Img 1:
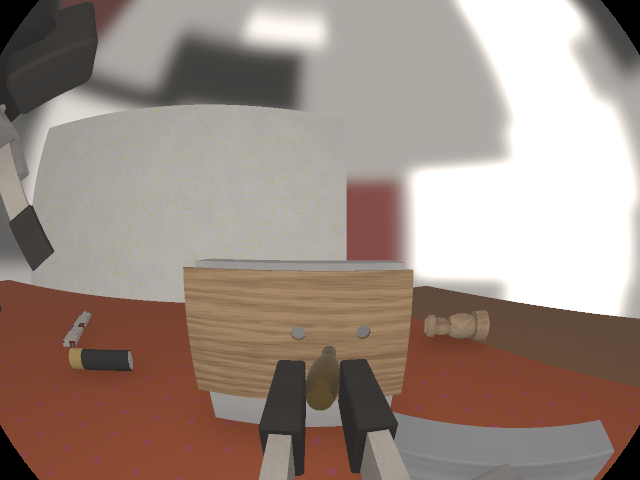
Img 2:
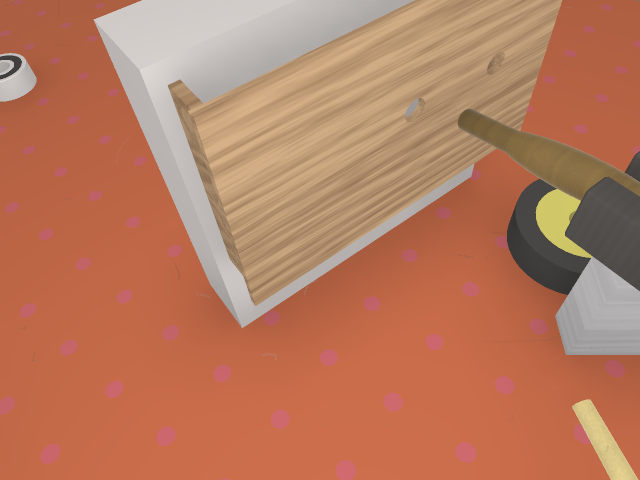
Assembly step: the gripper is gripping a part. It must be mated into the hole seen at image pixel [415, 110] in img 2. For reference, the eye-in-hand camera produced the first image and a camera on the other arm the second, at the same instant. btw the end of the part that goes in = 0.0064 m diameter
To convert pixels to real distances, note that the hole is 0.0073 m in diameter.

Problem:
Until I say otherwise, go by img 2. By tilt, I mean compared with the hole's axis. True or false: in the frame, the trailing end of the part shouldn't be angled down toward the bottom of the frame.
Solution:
False

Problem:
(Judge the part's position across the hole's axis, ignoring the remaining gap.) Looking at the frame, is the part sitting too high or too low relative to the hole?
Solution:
Too high

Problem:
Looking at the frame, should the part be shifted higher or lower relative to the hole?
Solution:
Lower

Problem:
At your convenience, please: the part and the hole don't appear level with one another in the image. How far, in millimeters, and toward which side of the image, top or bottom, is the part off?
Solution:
Toward the top, 5.9 mm

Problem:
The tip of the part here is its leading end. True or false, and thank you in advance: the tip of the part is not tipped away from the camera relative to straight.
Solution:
False

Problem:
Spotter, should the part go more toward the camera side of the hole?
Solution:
Yes

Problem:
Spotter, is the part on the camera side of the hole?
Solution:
No

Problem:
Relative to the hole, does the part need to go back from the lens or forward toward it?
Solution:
Forward toward the lens, 15.4 mm.
